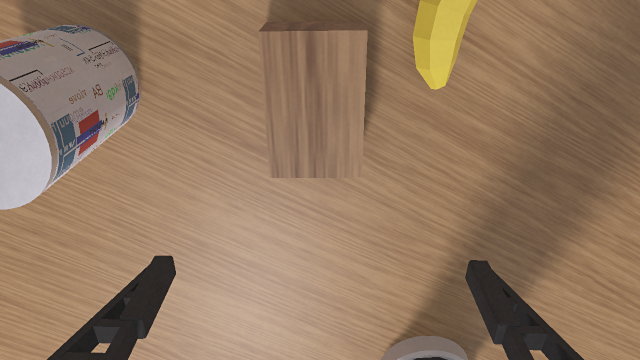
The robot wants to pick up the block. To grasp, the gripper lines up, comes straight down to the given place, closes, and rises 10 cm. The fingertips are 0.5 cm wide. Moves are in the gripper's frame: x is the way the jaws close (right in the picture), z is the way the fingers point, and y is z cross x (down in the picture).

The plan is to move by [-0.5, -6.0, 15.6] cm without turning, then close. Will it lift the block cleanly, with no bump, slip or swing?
No

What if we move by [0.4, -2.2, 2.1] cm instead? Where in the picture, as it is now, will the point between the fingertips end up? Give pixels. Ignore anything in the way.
[333, 179]

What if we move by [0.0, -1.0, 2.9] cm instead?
[321, 198]
